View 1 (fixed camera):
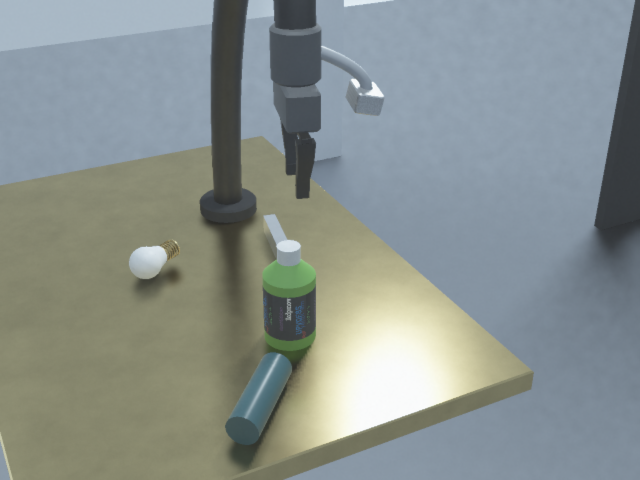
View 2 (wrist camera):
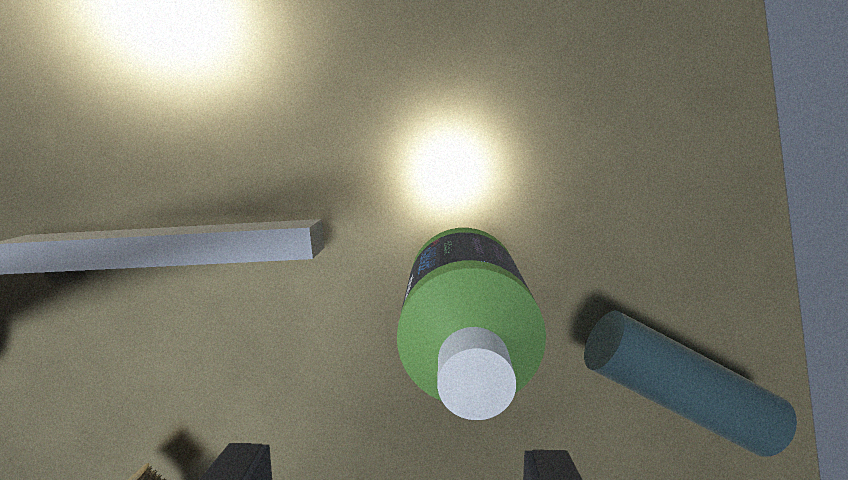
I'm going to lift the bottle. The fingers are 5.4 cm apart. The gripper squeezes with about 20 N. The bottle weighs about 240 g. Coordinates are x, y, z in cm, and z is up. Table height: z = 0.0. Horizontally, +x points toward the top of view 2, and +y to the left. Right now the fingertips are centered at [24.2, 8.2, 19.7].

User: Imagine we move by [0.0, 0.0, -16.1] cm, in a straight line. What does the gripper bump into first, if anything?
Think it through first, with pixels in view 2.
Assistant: Path of the gripper's tip: [396, 477] to [425, 270]
Height above the table: 19.7 cm to 3.6 cm
After 6.9 cm, a finger hits the bottle at [492, 351].
Answer: The bottle
